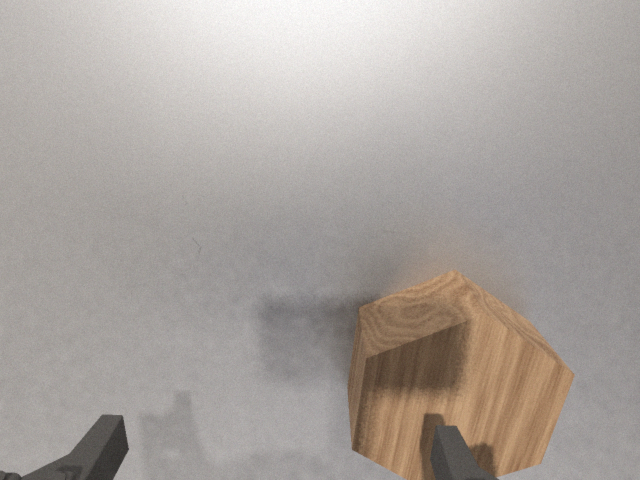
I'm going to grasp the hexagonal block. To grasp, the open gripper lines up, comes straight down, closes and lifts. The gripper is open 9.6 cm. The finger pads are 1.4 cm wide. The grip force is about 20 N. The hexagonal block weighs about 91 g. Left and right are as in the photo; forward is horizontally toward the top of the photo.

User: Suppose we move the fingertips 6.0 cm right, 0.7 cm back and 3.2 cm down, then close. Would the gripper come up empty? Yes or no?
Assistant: No

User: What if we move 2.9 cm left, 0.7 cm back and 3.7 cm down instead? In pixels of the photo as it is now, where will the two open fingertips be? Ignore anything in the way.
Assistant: [98, 373] and [337, 381]

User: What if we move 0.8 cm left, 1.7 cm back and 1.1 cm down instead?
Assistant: [126, 444] and [397, 452]
